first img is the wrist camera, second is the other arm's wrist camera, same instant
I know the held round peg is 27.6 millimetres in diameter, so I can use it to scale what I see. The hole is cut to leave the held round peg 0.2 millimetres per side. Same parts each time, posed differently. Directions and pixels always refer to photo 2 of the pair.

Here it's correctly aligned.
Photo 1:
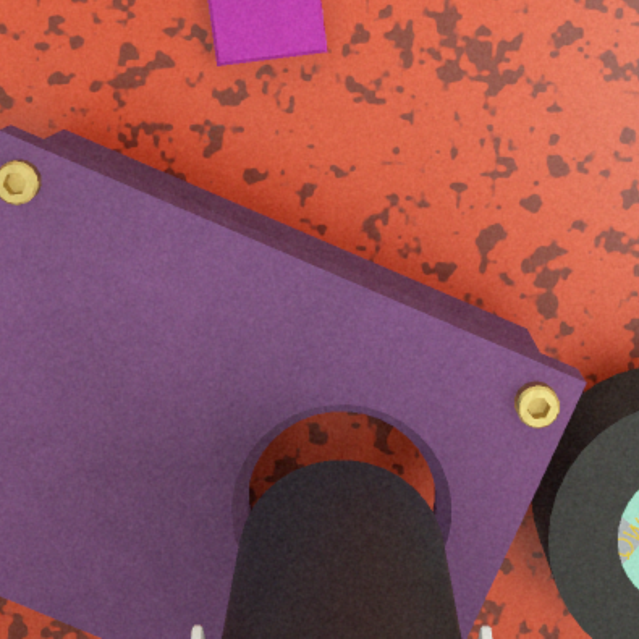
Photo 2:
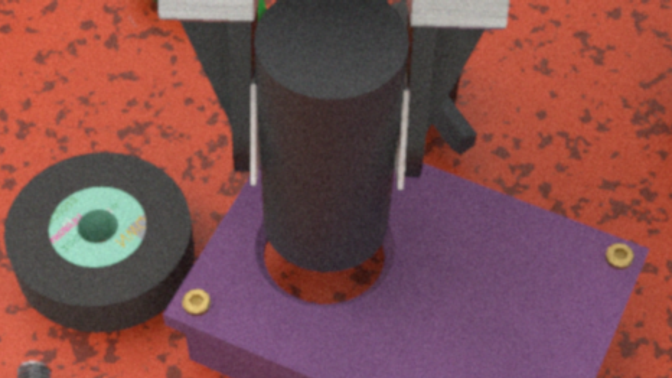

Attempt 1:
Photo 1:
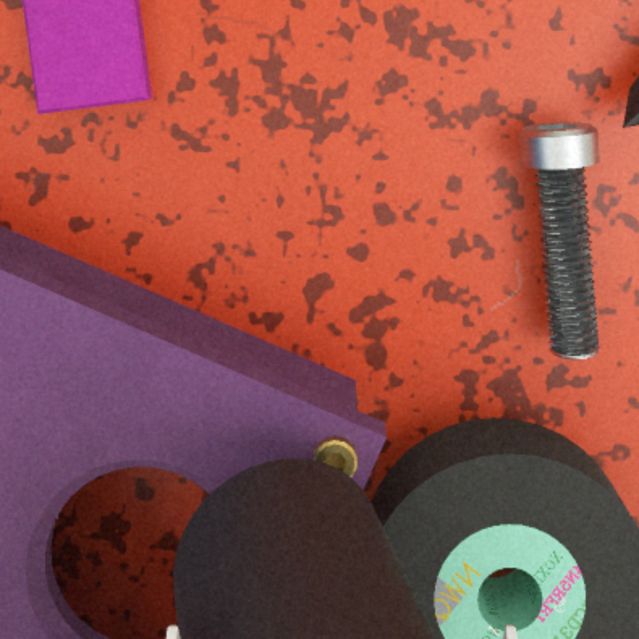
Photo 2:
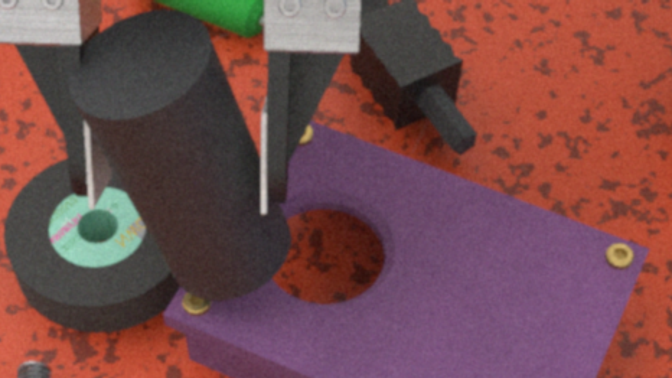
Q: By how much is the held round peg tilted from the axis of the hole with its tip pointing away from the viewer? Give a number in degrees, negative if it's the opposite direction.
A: -6
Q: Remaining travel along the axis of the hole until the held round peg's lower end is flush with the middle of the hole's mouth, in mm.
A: 8.6 mm

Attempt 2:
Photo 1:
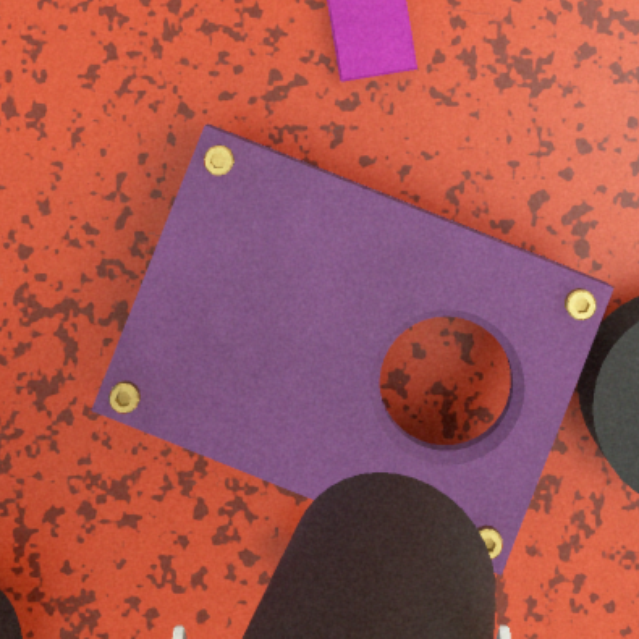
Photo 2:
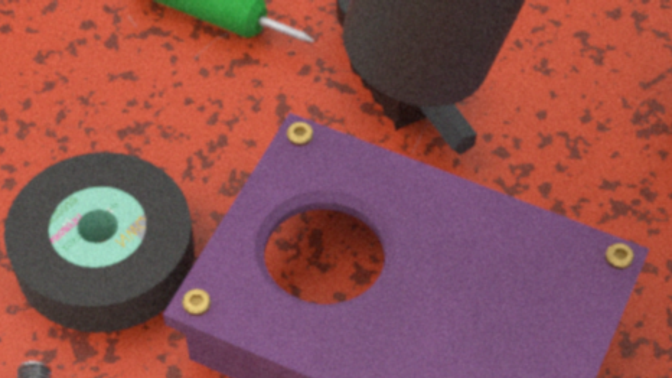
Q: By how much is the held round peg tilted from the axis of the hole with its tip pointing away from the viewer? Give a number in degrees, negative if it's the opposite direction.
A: 0
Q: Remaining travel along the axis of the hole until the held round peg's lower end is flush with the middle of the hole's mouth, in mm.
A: 64.8 mm

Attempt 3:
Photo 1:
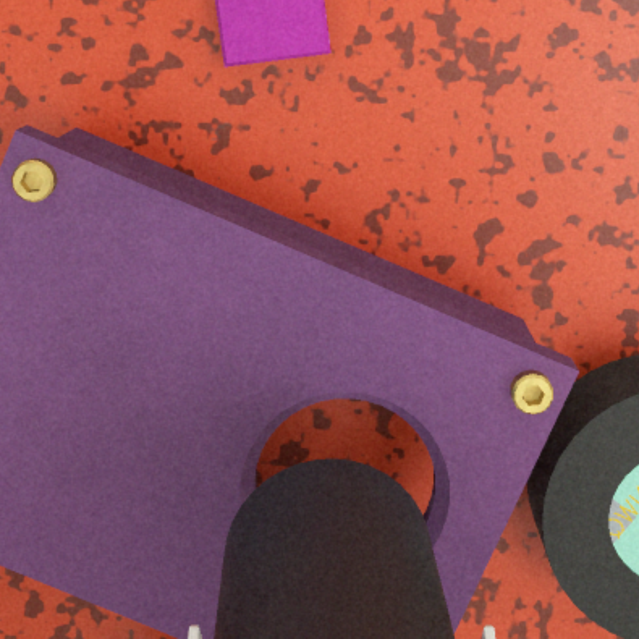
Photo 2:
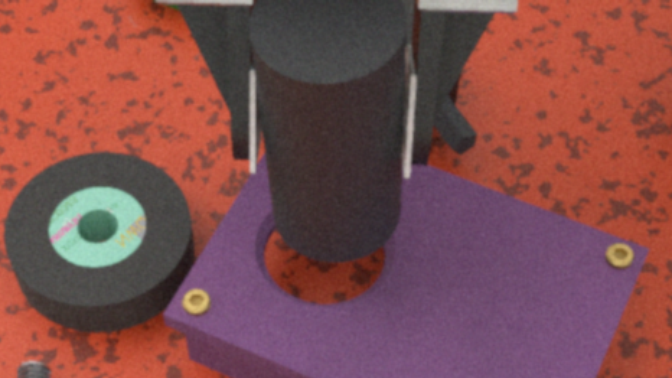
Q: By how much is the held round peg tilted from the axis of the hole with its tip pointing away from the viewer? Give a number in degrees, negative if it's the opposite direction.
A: 0
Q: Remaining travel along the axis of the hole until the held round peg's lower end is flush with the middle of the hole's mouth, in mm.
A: 16.6 mm

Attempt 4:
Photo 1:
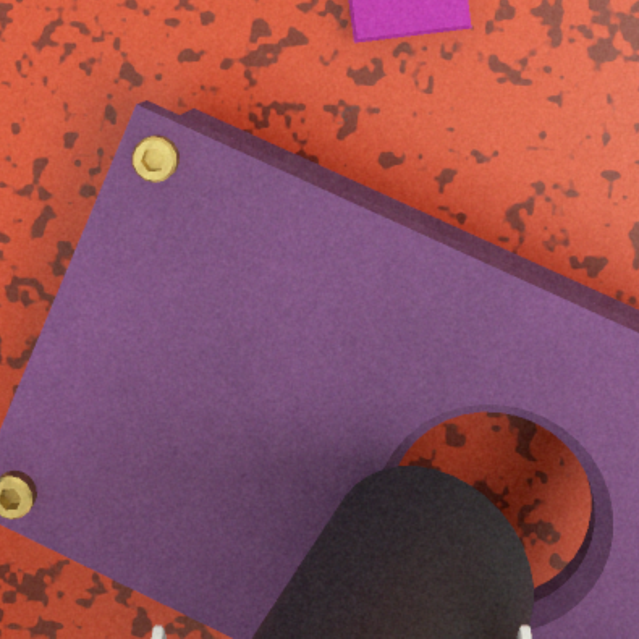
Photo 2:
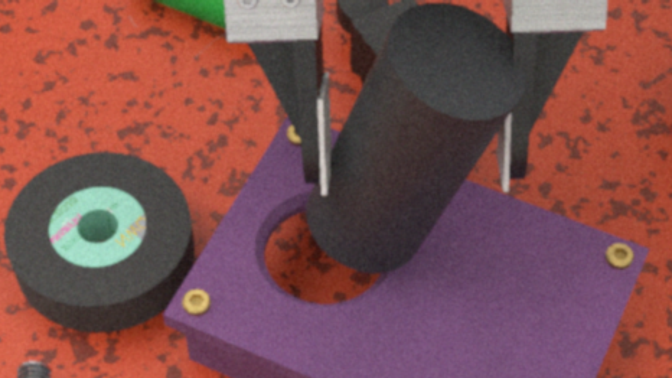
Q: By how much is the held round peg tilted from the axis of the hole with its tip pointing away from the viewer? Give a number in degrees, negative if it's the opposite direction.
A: 0
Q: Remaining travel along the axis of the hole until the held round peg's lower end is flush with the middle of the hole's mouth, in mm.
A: 4.4 mm

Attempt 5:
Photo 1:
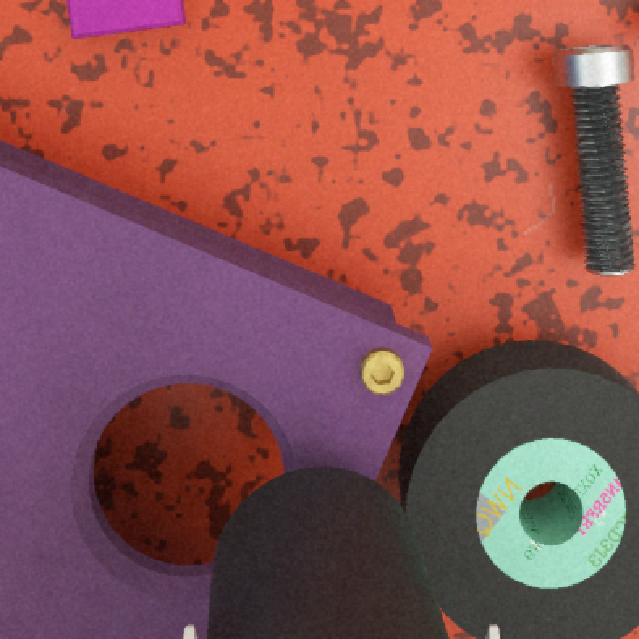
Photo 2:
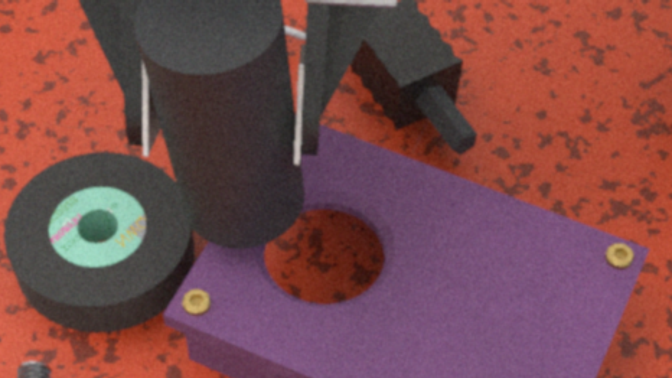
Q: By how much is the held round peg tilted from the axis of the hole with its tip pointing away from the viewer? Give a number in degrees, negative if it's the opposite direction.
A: 0
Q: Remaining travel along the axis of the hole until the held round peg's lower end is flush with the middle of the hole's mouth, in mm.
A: 8.3 mm
